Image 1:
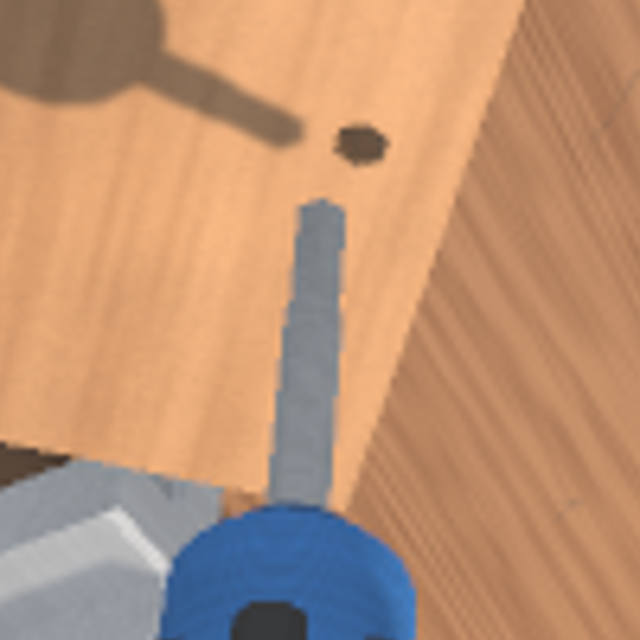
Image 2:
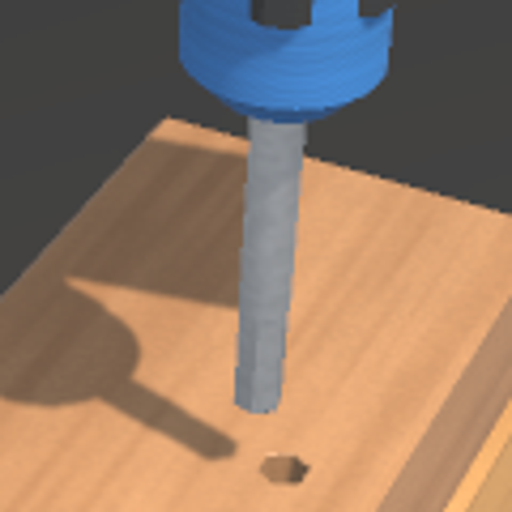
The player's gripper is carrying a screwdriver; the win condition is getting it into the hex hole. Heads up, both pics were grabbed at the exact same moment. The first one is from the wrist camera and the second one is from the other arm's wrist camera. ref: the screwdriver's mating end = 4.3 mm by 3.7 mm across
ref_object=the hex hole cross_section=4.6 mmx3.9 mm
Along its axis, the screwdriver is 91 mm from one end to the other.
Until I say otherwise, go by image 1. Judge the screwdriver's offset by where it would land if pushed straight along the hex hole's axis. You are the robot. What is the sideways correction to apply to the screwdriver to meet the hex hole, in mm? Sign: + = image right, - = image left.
+2.6 mm
